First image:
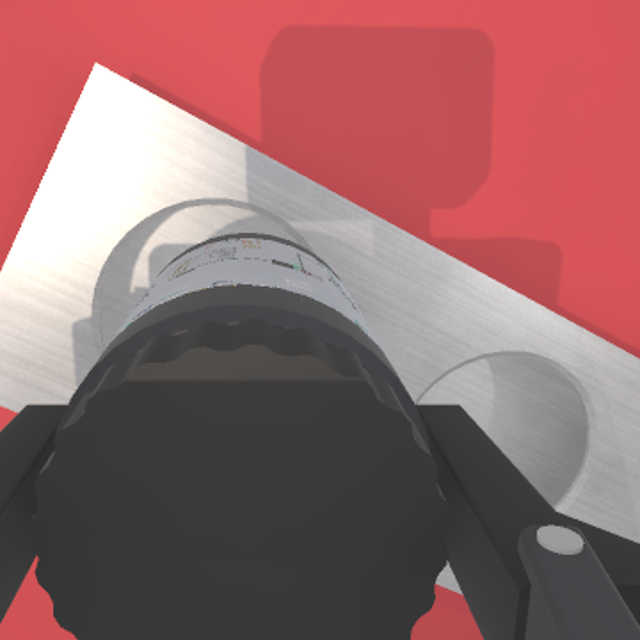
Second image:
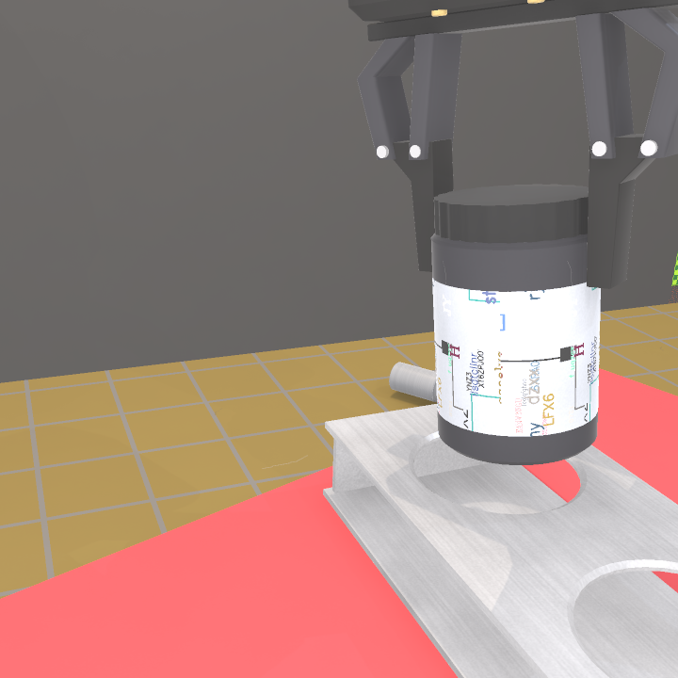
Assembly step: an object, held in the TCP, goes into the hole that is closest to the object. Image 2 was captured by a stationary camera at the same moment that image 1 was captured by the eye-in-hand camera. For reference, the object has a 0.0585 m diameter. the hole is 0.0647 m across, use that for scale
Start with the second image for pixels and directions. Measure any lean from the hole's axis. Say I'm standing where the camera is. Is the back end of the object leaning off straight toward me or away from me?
Away
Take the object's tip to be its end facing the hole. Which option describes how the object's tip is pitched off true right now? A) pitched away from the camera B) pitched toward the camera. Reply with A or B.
B
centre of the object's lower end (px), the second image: (516, 434)
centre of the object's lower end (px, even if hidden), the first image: (247, 342)
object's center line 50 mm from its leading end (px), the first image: (244, 420)
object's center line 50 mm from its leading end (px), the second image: (515, 305)
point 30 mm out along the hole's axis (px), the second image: (503, 396)
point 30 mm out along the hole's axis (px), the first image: (221, 351)
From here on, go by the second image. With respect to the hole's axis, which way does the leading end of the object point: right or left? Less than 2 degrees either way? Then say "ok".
right
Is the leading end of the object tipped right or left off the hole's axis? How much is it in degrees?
right, 6.4 degrees
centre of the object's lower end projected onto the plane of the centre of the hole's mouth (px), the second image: (511, 474)
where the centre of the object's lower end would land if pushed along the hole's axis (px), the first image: (241, 324)
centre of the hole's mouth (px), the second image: (496, 465)
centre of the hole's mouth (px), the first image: (214, 319)
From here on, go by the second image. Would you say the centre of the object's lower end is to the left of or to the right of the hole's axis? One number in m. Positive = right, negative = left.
0.0061
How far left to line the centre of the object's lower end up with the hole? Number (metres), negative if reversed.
0.0061
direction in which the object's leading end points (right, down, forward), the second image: [0.07, 0.96, 0.28]
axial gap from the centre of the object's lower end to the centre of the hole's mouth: 0.0173 m
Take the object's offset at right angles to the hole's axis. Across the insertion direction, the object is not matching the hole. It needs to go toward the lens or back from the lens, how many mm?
Back from the lens, 5.1 mm.
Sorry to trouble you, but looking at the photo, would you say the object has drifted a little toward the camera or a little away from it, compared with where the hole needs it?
toward
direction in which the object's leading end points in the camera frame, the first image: [0.00, -0.25, 0.97]
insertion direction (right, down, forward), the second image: [-0.03, 0.93, 0.36]
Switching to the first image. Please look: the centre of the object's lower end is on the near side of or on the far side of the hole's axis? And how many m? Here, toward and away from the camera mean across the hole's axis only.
far side, 0.0040 m
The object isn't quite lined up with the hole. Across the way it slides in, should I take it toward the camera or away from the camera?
toward
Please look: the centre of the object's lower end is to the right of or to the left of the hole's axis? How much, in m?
right, 0.0069 m
